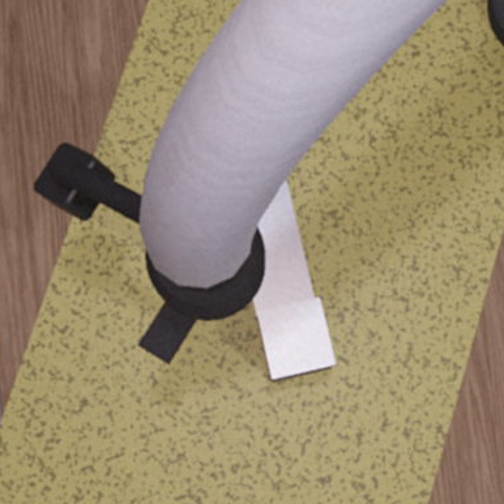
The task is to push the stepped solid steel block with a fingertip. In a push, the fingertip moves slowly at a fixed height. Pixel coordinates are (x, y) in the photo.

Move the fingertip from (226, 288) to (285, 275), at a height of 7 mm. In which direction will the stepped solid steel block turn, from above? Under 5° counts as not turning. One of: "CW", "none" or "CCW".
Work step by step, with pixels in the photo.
In the photo, it goes mostly right.
The center of mass is at (286, 309).
The push's line passes above the center of mass.
Pushing right, above the center of mass, turns it clockwise.
Answer: CW
